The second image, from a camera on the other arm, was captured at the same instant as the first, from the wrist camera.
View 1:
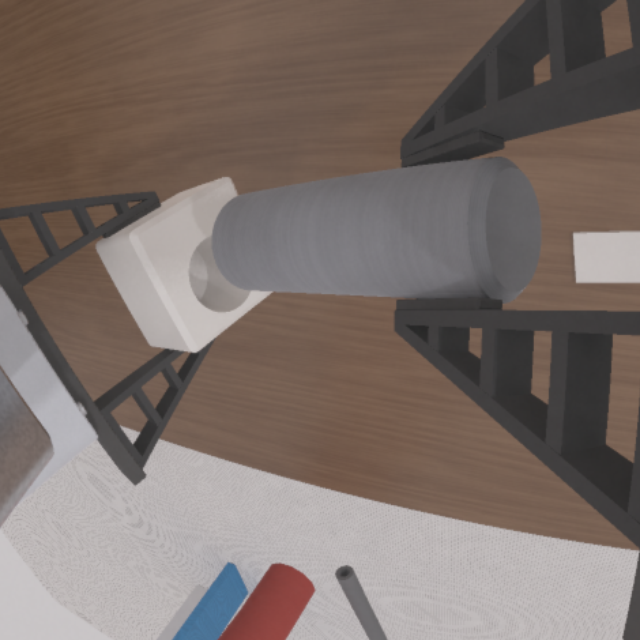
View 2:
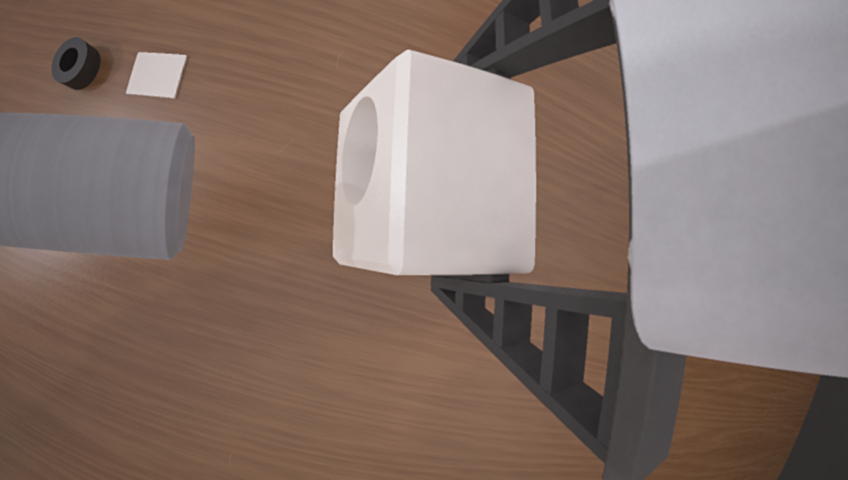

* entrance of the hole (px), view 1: [222, 273]
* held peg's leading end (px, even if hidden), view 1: [248, 242]
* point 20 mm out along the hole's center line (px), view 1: [258, 270]
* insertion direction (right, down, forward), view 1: [-0.77, -0.04, 0.64]
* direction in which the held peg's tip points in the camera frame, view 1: [-0.78, -0.08, 0.63]
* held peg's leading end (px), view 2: [186, 192]
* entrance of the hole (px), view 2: [357, 150]
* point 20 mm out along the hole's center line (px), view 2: [271, 141]
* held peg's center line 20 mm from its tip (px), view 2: [89, 184]
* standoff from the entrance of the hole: 36.7 mm
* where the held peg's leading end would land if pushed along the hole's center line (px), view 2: [369, 203]
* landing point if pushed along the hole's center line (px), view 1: [182, 252]
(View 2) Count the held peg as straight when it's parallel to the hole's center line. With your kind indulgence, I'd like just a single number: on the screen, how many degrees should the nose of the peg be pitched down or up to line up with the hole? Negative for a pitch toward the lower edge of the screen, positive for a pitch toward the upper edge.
+2.4°
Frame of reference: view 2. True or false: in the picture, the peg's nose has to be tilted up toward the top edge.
True
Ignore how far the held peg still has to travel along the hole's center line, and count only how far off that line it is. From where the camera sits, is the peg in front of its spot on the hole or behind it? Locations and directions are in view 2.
in front
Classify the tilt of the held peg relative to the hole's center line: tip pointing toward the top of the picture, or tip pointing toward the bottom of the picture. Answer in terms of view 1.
up
